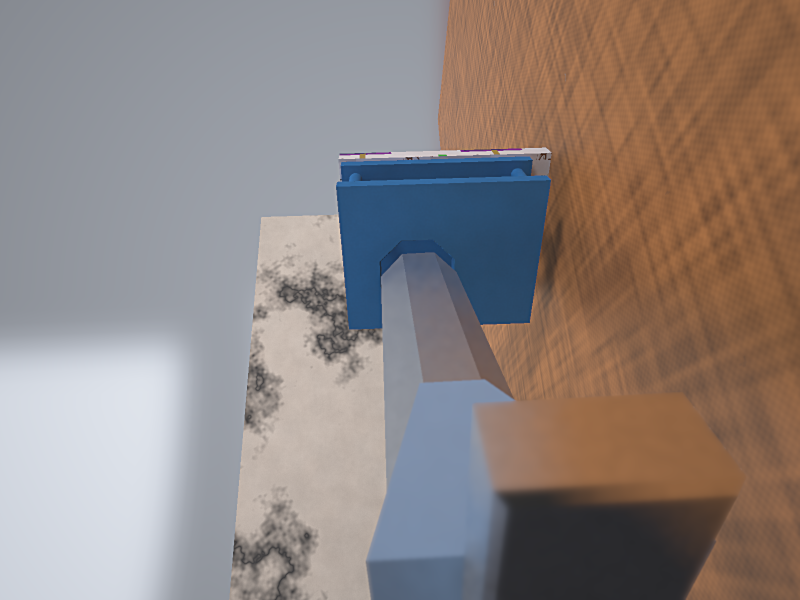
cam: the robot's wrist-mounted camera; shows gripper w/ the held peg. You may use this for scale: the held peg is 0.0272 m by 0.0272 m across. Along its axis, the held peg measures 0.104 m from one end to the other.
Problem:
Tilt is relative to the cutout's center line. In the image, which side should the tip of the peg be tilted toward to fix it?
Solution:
Right
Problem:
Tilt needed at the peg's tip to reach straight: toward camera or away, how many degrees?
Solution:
Toward, 9°
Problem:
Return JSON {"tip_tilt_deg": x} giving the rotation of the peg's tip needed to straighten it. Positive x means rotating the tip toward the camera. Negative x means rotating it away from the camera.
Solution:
{"tip_tilt_deg": 9}
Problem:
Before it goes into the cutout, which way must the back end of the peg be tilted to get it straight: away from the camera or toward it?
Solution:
The back end must be tilted 9° away from the camera.
